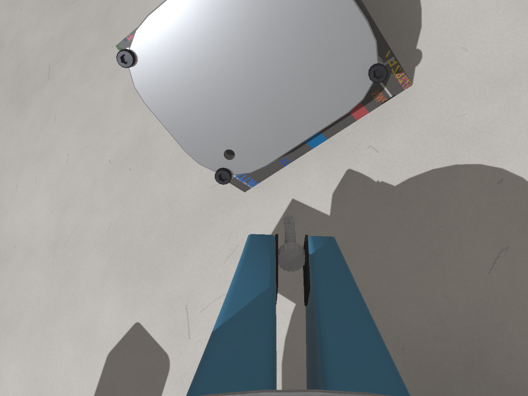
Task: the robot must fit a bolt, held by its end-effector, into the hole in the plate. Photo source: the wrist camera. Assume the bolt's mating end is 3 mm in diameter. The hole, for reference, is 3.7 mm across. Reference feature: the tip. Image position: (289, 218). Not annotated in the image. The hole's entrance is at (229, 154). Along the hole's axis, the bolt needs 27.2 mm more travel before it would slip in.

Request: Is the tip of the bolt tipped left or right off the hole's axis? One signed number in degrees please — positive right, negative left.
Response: -6
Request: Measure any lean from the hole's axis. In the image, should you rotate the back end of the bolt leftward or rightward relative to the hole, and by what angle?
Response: Leftward, 6°
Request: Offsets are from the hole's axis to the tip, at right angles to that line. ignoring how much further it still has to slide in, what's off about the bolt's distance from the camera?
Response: it's too far
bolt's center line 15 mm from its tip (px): (290, 249)
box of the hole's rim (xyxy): [223, 149, 234, 160]
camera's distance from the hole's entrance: 17.3 cm
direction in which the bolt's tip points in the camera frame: [0.01, -0.47, 0.88]
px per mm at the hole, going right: 3.1
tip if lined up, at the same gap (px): (212, 191)
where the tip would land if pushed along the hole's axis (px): (295, 178)
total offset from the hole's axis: 22.9 mm
